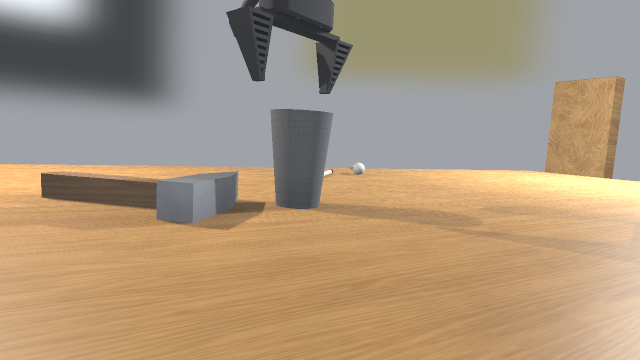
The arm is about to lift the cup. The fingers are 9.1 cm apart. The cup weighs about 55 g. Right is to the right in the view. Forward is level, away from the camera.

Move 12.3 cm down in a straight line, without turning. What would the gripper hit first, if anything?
The cup
